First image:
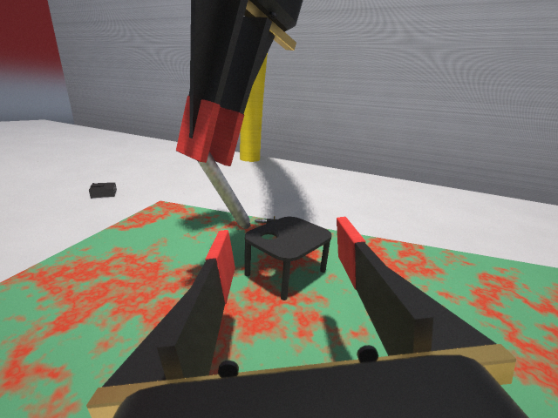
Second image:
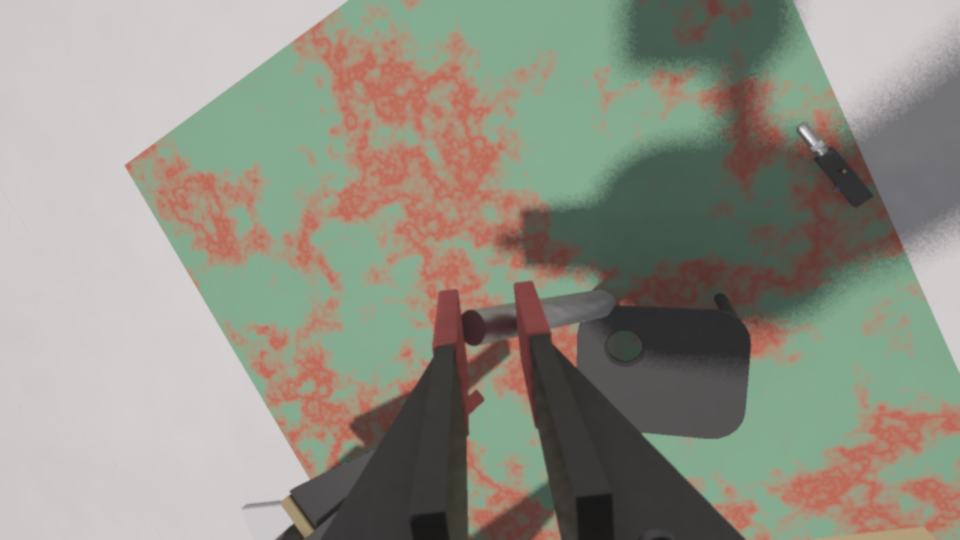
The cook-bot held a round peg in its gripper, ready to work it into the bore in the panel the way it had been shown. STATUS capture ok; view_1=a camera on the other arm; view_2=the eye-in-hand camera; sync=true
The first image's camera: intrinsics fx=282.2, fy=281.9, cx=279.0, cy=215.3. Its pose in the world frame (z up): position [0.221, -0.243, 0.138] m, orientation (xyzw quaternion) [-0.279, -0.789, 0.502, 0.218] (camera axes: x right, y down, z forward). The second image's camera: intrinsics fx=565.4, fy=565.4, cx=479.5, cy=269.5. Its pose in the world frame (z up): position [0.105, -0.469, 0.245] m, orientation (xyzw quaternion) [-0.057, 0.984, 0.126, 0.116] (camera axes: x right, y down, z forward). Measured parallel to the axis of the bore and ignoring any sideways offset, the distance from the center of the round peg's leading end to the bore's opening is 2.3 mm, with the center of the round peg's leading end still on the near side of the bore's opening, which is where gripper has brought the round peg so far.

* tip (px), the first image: (247, 226)
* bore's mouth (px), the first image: (269, 234)
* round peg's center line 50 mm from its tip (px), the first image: (215, 176)
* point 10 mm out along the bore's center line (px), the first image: (269, 223)
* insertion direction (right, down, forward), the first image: [-0.06, 0.91, 0.40]
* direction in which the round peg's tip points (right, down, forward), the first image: [0.36, 0.72, 0.59]
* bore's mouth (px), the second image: (624, 347)
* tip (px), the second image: (608, 301)
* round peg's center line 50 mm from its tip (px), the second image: (525, 317)
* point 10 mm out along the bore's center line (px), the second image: (624, 358)
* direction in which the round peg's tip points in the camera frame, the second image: [0.67, -0.05, 0.74]
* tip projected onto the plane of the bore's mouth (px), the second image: (608, 300)
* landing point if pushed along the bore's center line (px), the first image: (246, 229)
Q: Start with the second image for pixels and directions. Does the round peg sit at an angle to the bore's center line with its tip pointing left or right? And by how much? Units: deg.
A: right, 28.2°
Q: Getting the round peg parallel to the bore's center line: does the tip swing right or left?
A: left
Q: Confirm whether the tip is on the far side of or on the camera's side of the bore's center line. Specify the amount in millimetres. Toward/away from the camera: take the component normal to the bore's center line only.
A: camera's side, 18.5 mm
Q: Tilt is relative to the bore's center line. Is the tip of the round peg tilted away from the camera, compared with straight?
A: Yes
